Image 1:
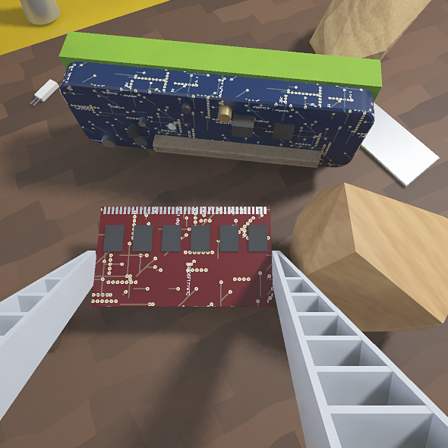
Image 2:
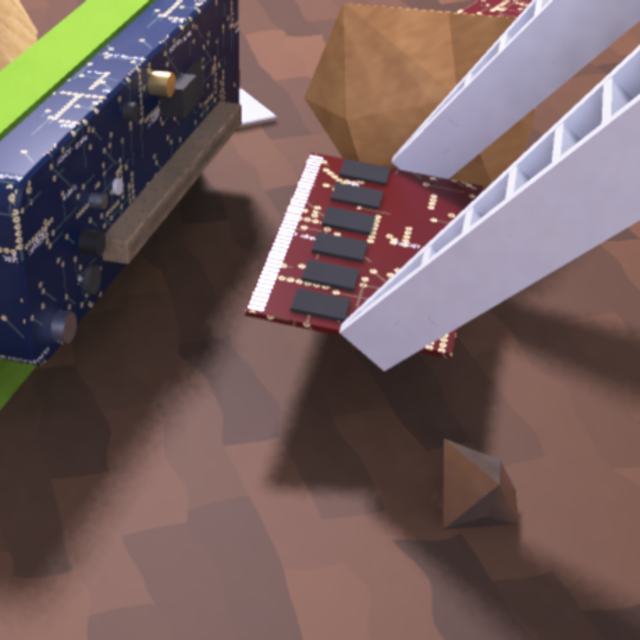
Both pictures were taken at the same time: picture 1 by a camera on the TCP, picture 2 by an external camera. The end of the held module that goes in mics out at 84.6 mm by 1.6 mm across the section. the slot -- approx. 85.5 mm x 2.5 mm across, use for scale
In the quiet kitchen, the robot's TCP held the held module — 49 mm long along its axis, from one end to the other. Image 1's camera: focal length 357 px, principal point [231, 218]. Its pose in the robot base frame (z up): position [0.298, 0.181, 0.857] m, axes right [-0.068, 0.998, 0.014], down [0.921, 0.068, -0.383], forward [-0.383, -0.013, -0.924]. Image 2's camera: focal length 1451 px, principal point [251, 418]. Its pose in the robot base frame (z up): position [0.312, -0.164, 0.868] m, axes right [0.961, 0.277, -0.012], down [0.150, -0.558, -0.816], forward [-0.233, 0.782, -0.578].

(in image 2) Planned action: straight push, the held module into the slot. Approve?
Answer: Not yet. Swing the held module's rear end 3 degrees up in the image and 9 degrees toward the camera, pivoting on its leading end. Move the held module 9.4 mm up in the image and 19.5 mm away from the camera. Then guide it straight in.

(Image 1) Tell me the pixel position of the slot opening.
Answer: [235, 156]

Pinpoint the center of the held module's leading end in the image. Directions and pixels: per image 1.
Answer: [186, 206]

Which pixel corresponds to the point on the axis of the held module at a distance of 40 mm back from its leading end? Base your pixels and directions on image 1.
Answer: [183, 287]

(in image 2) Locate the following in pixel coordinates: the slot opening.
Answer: [190, 177]

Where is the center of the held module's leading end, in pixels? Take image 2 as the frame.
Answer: [280, 226]

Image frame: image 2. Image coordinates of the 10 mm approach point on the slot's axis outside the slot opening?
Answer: [224, 182]

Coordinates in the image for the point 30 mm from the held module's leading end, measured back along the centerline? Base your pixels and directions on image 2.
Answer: [395, 250]

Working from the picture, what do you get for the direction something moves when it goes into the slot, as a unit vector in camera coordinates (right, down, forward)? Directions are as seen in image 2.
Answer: [-0.95, -0.17, 0.26]

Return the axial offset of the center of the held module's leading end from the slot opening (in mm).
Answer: 32.6 mm

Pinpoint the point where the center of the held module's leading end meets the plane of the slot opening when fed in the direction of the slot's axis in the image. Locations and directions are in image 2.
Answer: [161, 209]

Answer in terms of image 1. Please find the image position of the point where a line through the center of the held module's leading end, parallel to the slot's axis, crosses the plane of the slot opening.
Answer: [195, 151]
